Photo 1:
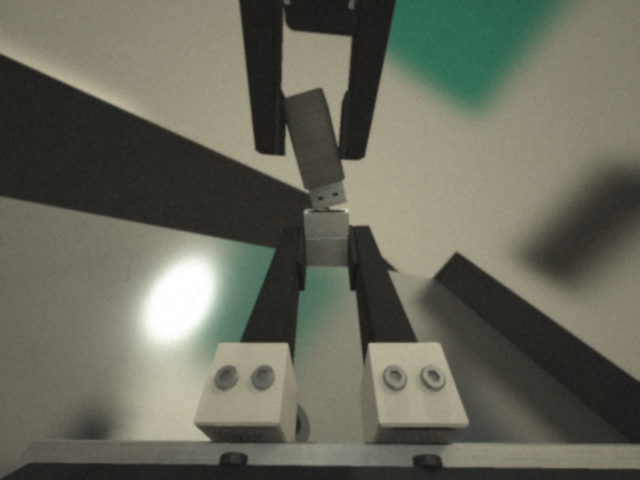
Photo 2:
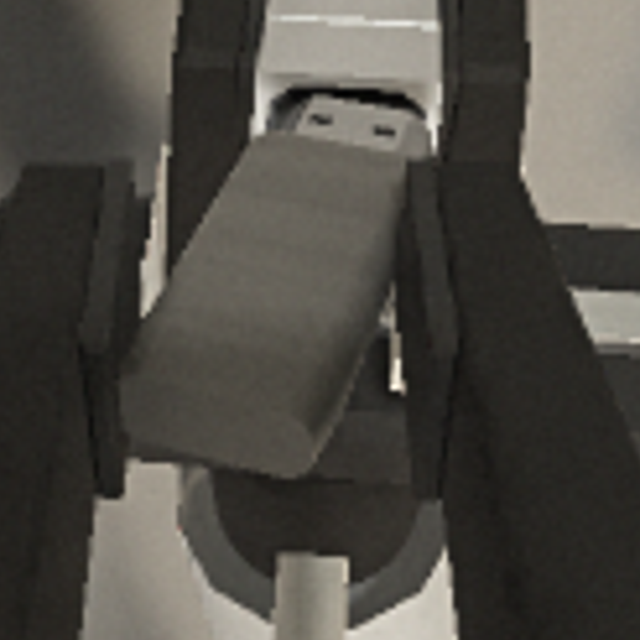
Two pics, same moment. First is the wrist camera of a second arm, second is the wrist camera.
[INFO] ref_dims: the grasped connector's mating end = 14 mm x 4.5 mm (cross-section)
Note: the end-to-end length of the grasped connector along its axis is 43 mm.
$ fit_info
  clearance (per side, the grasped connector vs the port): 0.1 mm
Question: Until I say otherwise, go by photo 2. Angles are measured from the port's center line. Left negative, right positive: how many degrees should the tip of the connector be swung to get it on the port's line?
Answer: -14°
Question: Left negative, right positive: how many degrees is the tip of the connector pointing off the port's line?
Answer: 14°
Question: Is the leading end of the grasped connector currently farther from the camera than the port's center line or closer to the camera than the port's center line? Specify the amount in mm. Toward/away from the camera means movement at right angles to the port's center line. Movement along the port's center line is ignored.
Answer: 0.6 mm closer
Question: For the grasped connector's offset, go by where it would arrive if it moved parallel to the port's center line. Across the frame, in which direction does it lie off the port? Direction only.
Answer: right
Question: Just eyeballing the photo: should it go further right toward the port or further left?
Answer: It should go further left.
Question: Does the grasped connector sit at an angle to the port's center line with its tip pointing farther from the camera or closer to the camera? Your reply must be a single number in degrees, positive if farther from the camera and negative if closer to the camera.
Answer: 1
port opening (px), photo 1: (326, 211)
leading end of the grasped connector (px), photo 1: (330, 205)
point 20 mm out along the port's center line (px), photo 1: (325, 161)
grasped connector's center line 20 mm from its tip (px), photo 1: (317, 157)
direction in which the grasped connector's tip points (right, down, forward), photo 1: [0.26, 0.93, 0.25]
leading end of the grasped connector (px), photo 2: (362, 121)
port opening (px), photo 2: (345, 114)
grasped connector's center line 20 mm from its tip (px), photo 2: (301, 243)
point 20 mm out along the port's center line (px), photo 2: (337, 242)
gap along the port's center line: 2.1 mm
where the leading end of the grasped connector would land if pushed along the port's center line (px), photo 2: (363, 109)
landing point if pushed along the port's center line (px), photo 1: (330, 210)
